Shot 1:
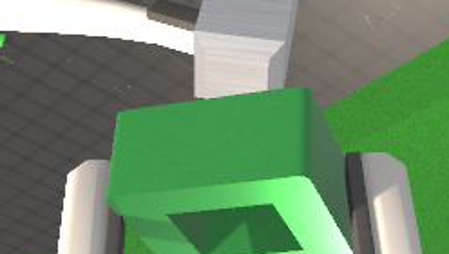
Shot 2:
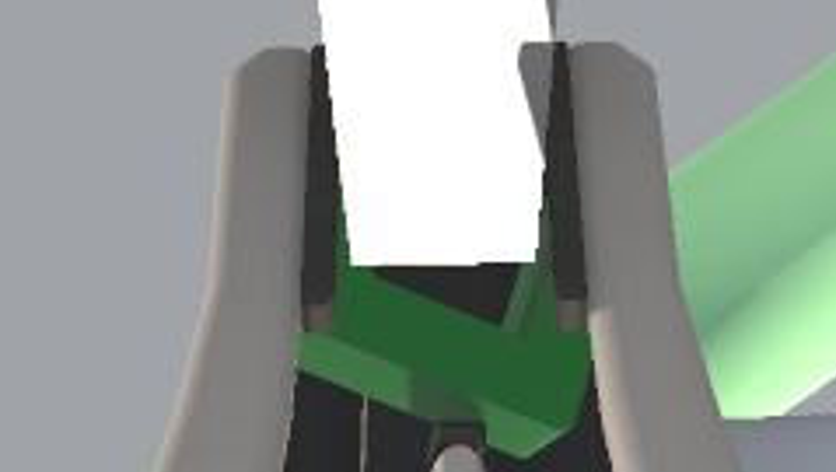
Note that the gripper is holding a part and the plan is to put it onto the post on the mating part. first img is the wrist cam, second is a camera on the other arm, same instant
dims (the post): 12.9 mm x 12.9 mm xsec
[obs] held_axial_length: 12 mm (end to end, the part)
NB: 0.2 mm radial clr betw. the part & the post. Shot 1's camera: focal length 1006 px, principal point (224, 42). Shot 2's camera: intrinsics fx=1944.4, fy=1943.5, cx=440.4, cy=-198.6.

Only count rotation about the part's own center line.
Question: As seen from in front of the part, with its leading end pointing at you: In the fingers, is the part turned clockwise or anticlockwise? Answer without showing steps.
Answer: Clockwise
